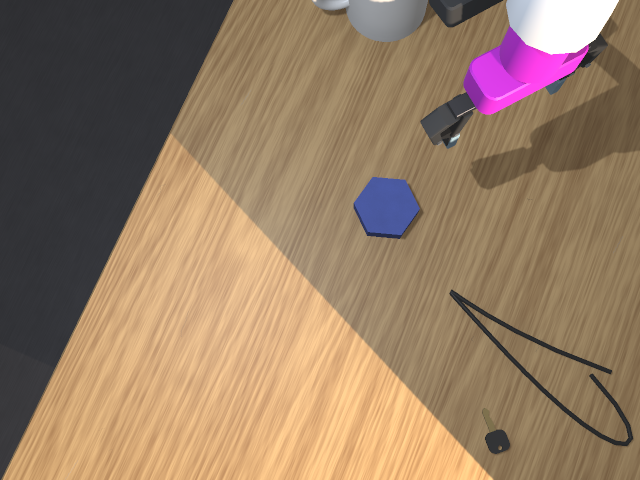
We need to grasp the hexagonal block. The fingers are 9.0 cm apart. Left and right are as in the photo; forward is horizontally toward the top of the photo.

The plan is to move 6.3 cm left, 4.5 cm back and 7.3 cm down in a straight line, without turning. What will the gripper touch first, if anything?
Nothing
